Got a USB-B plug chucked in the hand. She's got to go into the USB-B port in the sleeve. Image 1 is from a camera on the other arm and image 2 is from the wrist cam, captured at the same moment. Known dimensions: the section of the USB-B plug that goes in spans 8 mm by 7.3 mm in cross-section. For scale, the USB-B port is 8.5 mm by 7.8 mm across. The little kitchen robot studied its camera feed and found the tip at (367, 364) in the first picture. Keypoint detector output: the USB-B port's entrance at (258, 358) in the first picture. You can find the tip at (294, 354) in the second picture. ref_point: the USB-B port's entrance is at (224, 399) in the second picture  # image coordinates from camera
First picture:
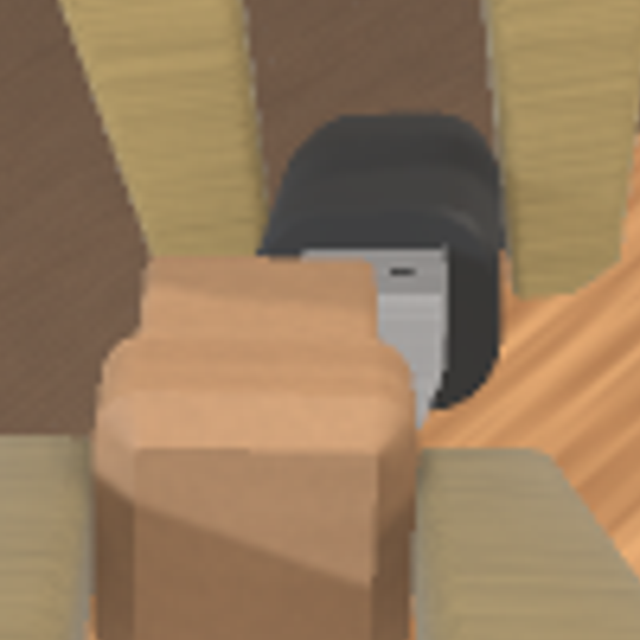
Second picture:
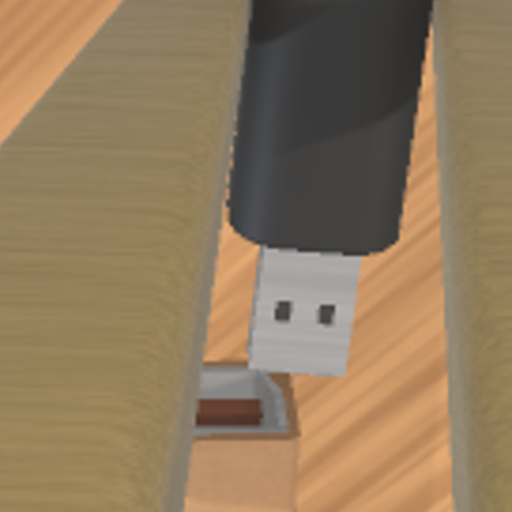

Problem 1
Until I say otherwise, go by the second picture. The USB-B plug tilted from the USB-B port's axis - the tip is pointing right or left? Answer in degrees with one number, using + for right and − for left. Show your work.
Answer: Tip at (294, 354)
30 mm back along its center line: (339, 17)
If it were straight, that would be at (319, 34)
The difference has a component of 19.6 px right
At about 12.69 px/mm, that's 19.6 / 12.69 = 1.5 mm
Its tail end leans asin(1.5 / 30) = 3° that way, so its tip points left
Answer: -3
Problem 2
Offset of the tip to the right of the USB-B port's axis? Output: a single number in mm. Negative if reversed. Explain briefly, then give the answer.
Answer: Tip at (294, 354), USB-B port at (224, 399)
Gap along the axis ≈ 3.4 mm
Pushed straight in, it lands at (291, 387)
Its miss has a component of 66.3 px right
Scale that way ≈ 11.86 px/mm
Offset = 66.3 / 11.86 = 5.6 mm
Answer: 5.6
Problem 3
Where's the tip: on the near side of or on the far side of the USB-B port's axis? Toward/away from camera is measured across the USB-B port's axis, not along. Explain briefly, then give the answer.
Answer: The second picture: tip at (294, 354), USB-B port at (224, 399)
The first picture: tip at (367, 364), USB-B port at (258, 358)
Let g be the gap along the axis, d the offset away from the second picture's camera, and s the offset to the right in the second picture
s ≈ 5.6 mm
In the second picture it looks 4.0 mm out along the axis: 0.81 g + 0.59 d - 0.01 s = 4.0
In the first picture it looks -0.1 mm out along the axis: 0.37 g - 0.92 d + 0.12 s = -0.1
Solving: g = 3.4 mm, d = 2.2 mm
Answer: Far side
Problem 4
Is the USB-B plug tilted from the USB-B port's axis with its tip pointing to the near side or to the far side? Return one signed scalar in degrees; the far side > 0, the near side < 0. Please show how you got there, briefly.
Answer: If it were straight, the USB-B plug would be seen about 55° from end-on
It's seen about 63° from end-on
Its tail end leans 63 - 55 = 8° to the far side, so its tip points to the near side
Answer: -8
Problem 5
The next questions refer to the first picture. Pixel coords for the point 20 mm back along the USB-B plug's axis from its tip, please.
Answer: (382, 279)
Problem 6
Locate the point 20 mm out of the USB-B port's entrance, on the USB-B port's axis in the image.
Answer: (261, 229)
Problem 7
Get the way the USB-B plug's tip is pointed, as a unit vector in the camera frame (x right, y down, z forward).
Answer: [-0.06, 0.35, -0.94]
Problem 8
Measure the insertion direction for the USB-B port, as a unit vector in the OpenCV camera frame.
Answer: [0.01, 0.46, -0.89]
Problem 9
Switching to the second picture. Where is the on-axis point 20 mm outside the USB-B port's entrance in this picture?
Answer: (236, 192)
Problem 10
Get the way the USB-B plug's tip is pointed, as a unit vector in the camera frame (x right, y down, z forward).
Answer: [-0.13, 0.95, 0.29]
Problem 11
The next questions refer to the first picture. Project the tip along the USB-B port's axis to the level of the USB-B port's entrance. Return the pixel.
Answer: (368, 388)
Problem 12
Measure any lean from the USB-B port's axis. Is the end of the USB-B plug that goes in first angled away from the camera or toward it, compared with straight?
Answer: toward
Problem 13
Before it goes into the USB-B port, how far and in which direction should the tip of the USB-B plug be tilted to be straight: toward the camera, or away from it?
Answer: 7° away from the camera
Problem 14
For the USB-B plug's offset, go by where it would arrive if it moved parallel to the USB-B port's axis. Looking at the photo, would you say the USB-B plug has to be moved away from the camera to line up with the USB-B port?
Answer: No
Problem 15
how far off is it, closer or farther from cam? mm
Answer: farther, 1.8 mm
